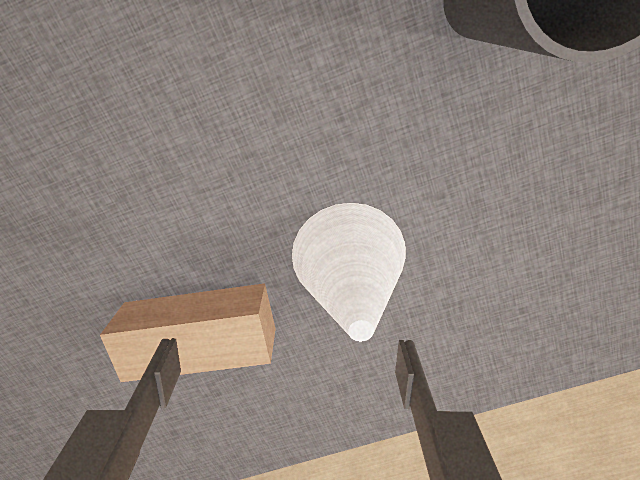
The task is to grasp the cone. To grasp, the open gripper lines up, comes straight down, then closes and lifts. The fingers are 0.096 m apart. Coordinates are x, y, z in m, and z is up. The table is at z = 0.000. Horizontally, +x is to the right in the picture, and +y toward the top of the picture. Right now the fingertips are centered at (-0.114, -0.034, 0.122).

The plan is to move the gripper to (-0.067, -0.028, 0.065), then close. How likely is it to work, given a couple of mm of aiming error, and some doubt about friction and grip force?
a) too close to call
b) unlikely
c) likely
b

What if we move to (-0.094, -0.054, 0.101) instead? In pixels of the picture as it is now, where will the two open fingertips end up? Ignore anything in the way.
(235, 358) and (424, 359)
